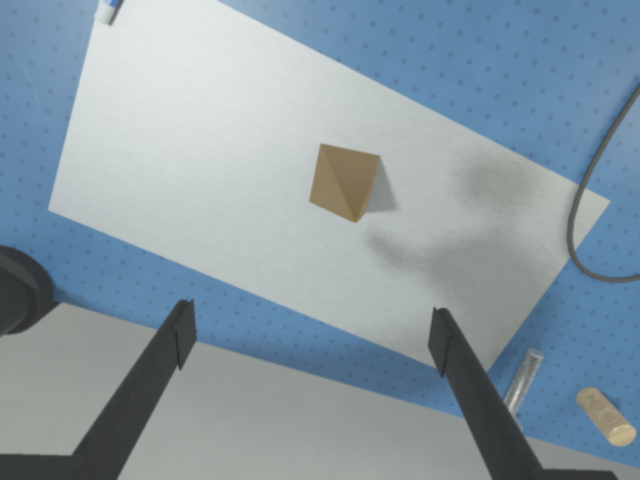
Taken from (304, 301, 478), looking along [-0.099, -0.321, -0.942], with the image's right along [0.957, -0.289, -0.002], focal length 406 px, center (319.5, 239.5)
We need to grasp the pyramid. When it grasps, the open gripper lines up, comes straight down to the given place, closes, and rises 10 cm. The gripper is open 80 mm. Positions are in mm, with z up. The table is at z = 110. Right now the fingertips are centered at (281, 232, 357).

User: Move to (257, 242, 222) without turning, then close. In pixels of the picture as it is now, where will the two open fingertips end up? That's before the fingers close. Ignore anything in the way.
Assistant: (216, 207) and (339, 211)

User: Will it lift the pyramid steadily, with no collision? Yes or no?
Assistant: No

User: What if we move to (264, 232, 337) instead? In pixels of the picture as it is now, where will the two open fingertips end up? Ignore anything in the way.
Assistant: (171, 303) and (375, 309)

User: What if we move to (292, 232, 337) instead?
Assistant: (237, 284) and (444, 291)

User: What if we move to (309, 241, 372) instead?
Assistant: (259, 295) and (532, 304)

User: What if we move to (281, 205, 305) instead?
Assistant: (248, 309) and (413, 314)

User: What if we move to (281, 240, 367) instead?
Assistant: (175, 314) and (433, 323)

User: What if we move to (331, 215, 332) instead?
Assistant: (346, 291) and (545, 297)

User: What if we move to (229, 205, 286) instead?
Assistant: (163, 318) and (312, 322)

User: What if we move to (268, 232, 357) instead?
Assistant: (161, 328) and (393, 336)
